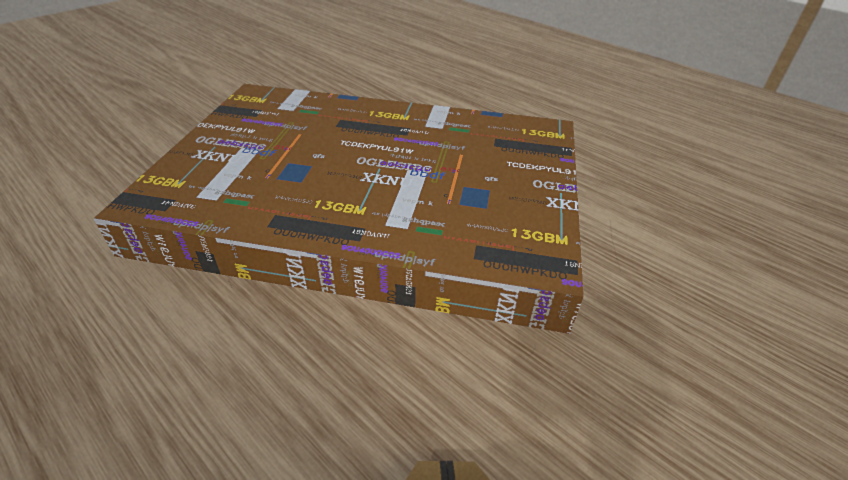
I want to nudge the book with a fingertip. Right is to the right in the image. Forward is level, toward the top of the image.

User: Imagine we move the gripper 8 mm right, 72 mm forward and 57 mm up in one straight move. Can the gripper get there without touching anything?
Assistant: Yes.
